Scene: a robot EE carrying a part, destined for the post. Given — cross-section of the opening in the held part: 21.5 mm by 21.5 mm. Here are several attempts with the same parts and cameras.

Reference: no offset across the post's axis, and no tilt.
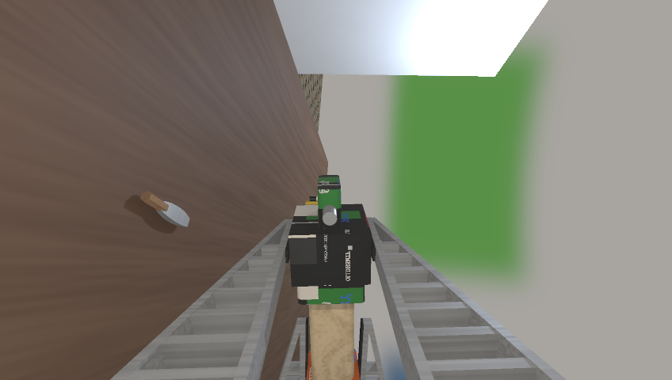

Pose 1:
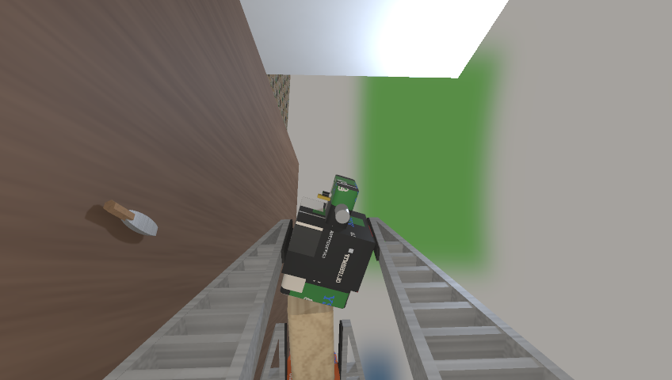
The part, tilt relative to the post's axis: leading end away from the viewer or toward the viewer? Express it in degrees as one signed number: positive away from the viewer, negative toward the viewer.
-1

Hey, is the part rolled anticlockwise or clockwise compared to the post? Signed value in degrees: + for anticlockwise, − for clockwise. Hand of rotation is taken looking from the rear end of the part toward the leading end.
-5

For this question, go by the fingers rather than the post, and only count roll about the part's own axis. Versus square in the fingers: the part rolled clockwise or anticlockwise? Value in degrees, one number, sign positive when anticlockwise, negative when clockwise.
0
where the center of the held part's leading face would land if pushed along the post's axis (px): (314, 299)
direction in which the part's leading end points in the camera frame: [-0.29, 0.93, 0.23]

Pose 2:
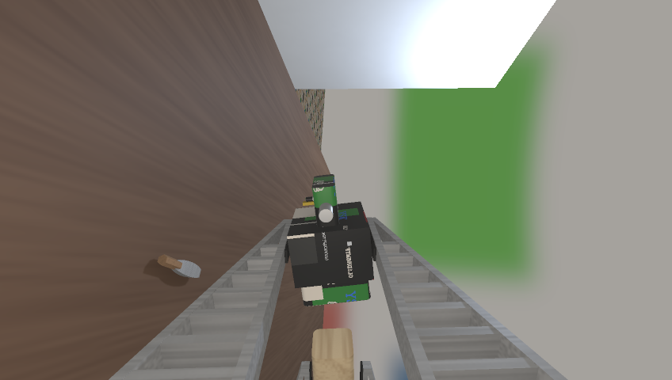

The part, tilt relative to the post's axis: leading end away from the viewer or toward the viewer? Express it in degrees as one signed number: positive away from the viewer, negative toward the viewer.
-2

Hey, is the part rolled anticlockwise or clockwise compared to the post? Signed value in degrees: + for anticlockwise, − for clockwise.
1

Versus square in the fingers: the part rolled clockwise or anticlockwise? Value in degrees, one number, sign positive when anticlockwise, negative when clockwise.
0
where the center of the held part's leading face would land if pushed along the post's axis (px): (339, 349)
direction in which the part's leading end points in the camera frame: [0.11, 0.96, 0.25]

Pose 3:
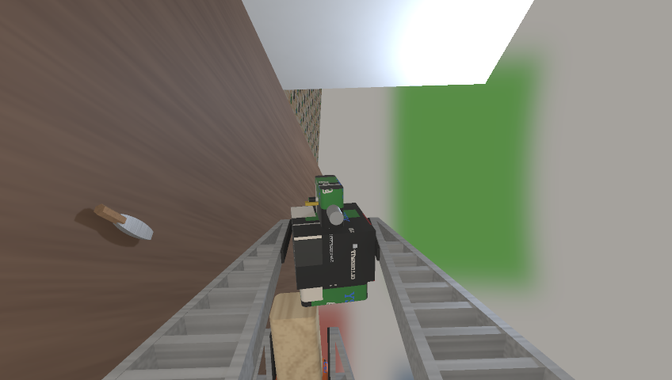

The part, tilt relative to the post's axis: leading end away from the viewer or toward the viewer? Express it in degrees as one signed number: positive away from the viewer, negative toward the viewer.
3

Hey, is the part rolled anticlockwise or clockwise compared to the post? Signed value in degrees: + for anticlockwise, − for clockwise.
8

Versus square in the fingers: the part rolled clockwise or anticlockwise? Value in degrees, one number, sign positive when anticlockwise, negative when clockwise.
8
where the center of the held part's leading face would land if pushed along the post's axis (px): (331, 298)
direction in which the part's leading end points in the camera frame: [0.01, 0.96, 0.29]

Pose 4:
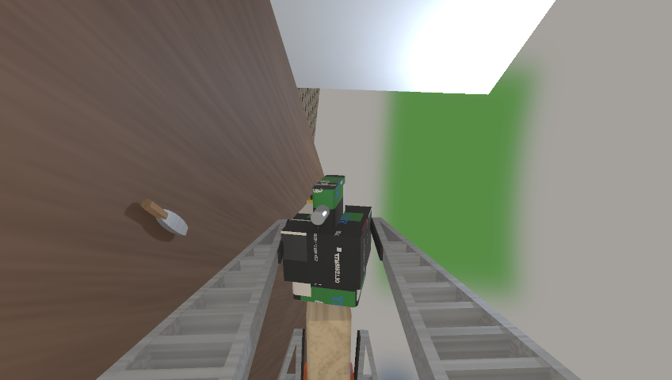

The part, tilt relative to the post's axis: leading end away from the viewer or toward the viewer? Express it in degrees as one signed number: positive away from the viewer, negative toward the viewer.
2

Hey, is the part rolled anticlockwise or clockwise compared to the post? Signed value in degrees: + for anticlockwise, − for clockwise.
-15

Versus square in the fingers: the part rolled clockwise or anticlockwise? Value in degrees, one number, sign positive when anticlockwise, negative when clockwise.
-14
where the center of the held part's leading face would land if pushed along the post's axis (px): (331, 305)
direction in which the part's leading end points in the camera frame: [0.01, 0.96, 0.29]

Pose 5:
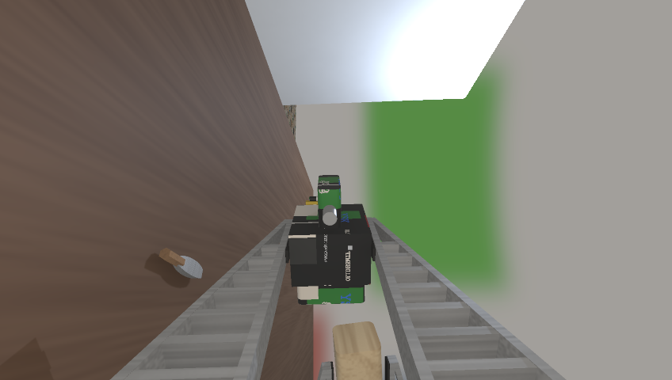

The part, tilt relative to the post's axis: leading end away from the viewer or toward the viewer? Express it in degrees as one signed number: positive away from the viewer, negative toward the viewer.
4

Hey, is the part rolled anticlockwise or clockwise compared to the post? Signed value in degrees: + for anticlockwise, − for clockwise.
-5

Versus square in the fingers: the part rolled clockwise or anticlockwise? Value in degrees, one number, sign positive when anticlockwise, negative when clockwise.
0
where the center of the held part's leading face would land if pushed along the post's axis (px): (334, 331)
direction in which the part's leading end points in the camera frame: [0.01, 0.96, 0.29]

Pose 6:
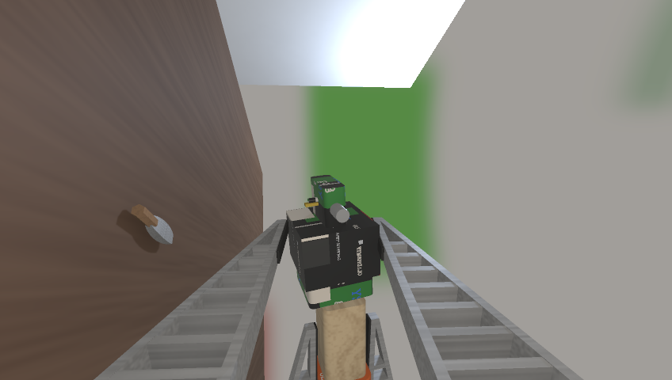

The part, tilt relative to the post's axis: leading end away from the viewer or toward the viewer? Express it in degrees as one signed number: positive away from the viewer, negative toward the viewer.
1

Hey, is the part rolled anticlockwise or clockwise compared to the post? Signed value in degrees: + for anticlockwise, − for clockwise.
2

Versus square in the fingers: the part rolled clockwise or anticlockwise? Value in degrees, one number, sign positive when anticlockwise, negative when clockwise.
17
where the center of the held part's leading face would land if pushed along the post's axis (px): (333, 296)
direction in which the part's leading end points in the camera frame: [0.05, 0.96, 0.27]

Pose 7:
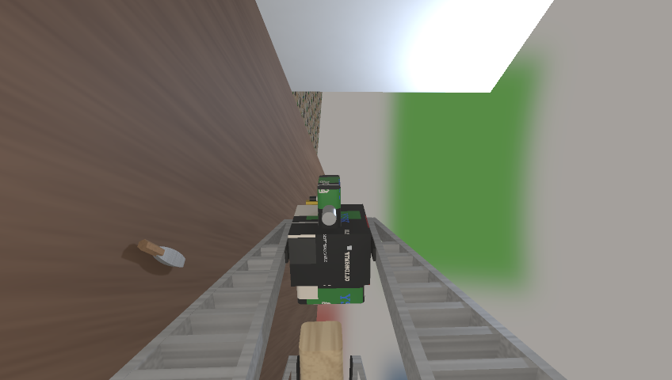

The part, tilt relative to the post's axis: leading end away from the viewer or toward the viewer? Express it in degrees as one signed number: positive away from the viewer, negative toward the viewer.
2

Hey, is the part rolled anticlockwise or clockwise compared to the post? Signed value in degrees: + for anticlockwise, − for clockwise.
-1

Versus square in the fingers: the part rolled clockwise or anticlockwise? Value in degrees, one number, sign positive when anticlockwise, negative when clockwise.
-1
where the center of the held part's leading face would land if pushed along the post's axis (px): (332, 334)
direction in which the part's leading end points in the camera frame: [0.01, 0.96, 0.29]
